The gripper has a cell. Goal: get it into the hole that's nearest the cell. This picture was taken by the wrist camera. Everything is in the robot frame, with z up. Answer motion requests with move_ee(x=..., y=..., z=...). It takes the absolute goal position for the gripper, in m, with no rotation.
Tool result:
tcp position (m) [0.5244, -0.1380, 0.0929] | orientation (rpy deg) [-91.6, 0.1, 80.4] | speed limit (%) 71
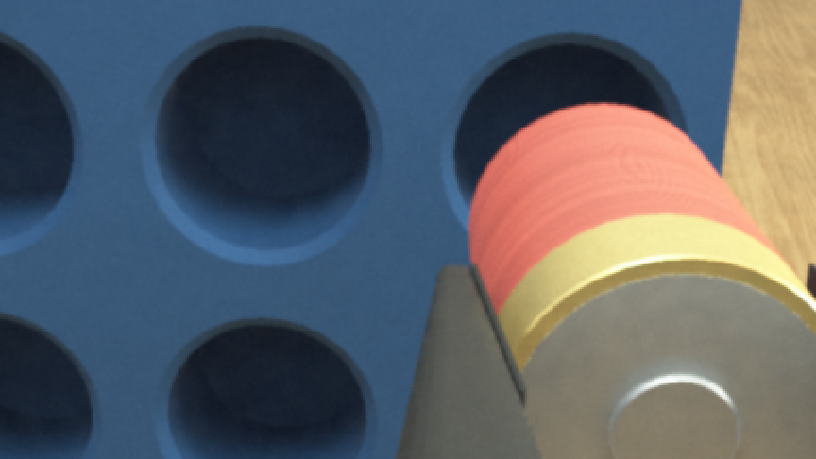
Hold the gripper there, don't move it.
move_ee(x=0.5244, y=-0.1380, z=0.0929)
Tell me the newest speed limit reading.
71%
